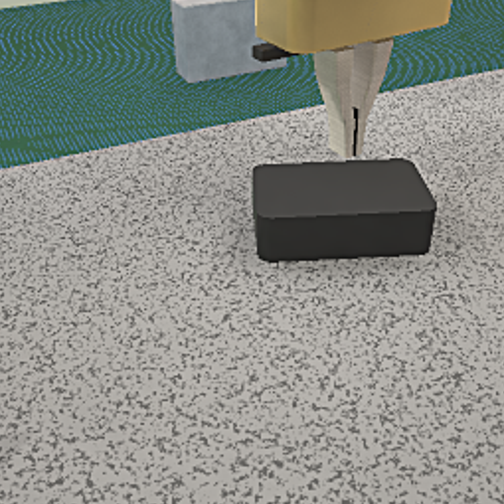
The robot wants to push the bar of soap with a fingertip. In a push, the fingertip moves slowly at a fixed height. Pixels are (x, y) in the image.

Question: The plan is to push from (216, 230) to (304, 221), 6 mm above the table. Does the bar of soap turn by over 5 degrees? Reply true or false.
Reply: false
